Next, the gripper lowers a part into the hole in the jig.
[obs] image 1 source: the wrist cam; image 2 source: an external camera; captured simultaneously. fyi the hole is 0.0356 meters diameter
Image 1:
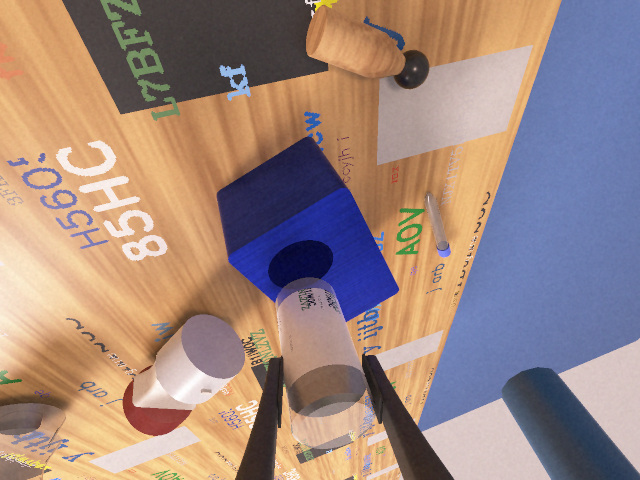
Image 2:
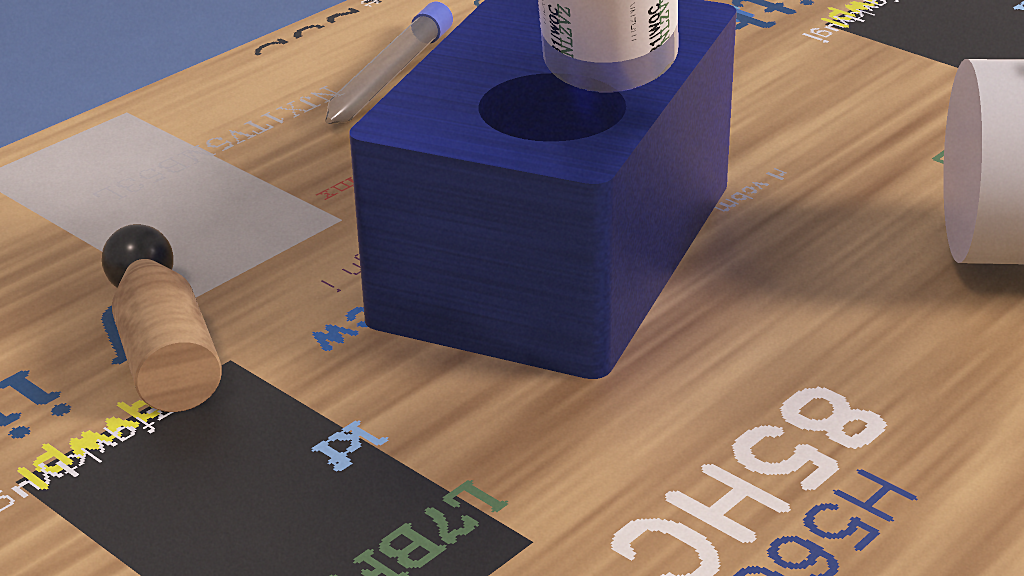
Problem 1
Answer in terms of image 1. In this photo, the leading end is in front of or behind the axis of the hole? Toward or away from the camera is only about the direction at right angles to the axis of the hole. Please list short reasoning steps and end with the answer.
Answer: Image 1: leading end at (305,299), hole at (301,265)
Image 2: leading end at (610,54), hole at (552,106)
Let g be the gap along the axis, d the offset away from image 1's camera, and s the offset to the right in image 1
s ≈ -4.5 mm
In image 1 it looks 17.9 mm out along the axis: 0.75 g + 0.66 d + 0.01 s = 17.9
In image 2 it looks 14.4 mm across the axis (right is positive): 0.58 d - 0.81 s = 14.4
Solving: g = 7.6 mm, d = 18.5 mm
So: Behind

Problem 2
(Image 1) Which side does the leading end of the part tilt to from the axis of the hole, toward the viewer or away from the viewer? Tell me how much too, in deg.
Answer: Away, 13°

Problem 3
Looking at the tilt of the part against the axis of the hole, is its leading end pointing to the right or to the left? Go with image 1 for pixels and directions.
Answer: Right
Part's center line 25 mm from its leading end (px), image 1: (313,333)
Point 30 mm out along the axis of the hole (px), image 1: (319,310)
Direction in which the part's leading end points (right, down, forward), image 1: [-0.19, -0.51, 0.84]
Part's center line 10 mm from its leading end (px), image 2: (608,21)
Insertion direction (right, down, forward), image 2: [0.02, 0.83, 0.55]
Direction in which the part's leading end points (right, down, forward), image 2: [0.08, 0.69, 0.72]
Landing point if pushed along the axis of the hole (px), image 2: (610,82)
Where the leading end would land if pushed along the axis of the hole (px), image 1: (301,289)

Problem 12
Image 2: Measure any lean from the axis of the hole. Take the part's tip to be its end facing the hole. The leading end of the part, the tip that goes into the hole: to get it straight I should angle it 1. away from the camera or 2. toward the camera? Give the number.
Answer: 2
